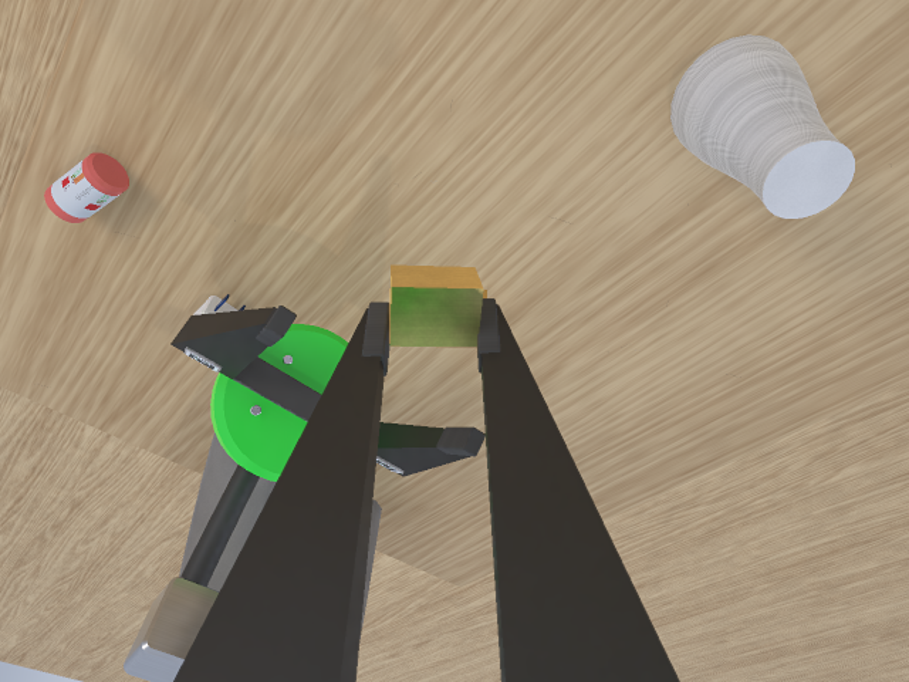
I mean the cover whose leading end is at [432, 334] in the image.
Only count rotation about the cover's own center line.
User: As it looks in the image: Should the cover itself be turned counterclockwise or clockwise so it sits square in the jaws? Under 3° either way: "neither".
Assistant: clockwise
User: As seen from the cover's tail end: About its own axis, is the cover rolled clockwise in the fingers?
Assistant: no
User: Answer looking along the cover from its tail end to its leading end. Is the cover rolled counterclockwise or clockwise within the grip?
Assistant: counterclockwise
